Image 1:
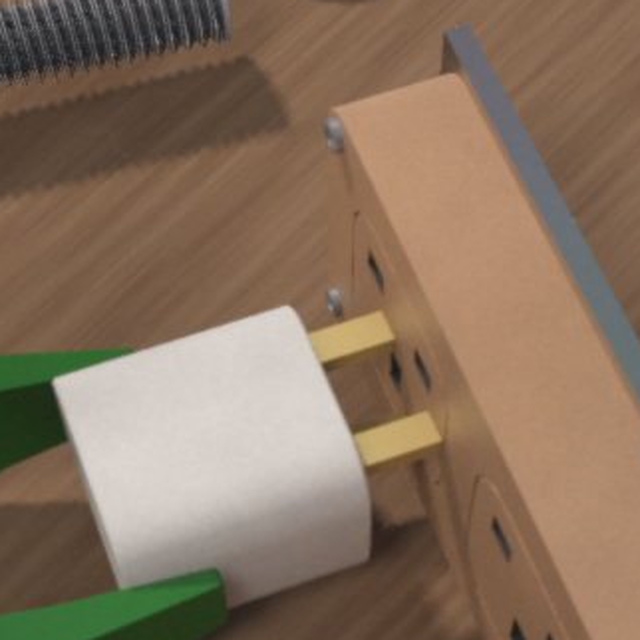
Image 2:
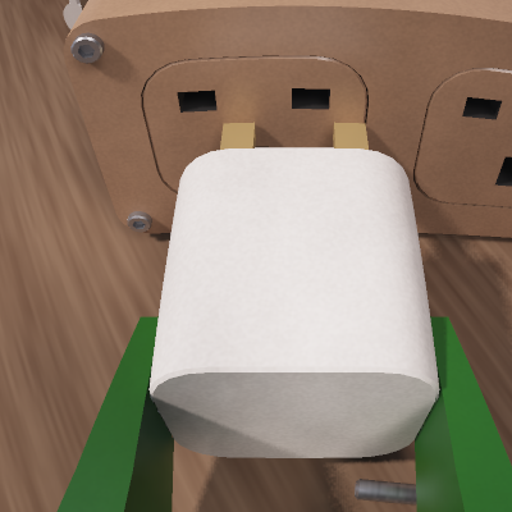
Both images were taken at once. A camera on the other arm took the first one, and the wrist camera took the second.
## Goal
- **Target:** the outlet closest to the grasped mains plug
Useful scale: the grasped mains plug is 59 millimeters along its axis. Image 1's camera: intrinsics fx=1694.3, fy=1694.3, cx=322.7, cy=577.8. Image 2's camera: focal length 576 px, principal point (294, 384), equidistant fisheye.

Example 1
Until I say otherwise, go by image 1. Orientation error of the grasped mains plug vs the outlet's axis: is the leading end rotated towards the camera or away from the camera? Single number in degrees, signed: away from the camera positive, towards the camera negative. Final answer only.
0
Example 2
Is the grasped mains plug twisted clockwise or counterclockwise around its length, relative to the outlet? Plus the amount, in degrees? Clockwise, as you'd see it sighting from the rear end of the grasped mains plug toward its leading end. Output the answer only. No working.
0°
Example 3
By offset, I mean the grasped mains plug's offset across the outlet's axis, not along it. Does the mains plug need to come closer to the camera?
Yes.
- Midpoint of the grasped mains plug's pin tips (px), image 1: (410, 407)
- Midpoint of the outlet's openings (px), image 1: (397, 350)
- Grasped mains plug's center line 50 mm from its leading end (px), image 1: (146, 494)
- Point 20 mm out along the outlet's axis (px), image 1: (291, 384)
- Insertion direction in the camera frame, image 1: [0.94, -0.32, 0.14]
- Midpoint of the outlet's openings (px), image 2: (255, 135)
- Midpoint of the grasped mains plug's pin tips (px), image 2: (294, 161)
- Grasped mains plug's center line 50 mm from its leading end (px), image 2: (294, 369)
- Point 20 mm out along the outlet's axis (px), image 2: (251, 204)
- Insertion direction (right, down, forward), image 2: [0.00, -0.90, 0.43]
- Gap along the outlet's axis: 0.2 mm
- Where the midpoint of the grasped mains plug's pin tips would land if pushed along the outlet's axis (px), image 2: (294, 161)
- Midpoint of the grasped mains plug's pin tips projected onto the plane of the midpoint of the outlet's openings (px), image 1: (411, 407)
